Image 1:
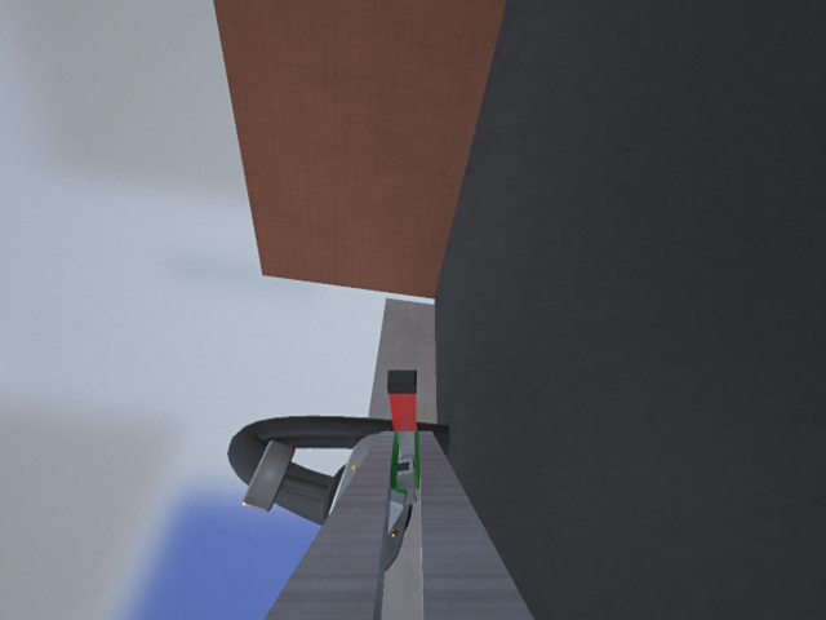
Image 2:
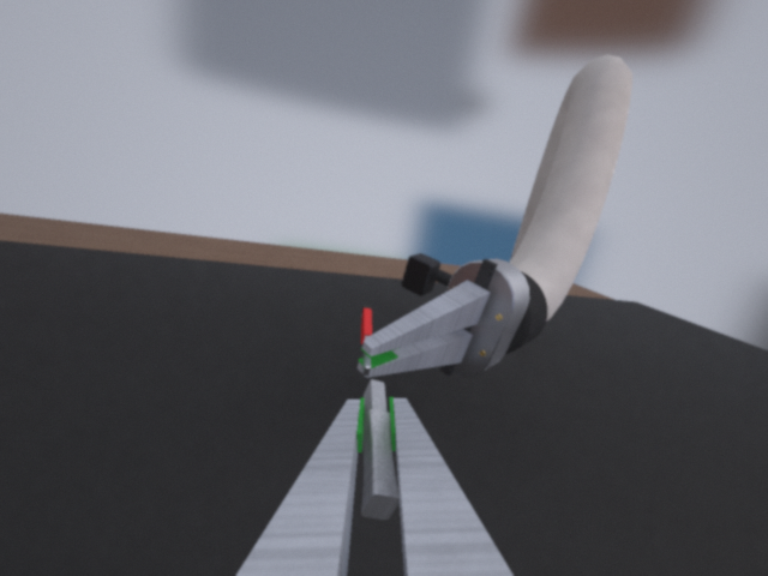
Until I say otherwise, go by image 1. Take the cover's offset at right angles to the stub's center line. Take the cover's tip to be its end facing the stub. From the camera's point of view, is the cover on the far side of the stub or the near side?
The near side
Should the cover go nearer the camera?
No
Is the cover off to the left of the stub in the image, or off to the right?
It's off to the left.
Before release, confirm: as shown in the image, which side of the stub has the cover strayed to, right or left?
Left
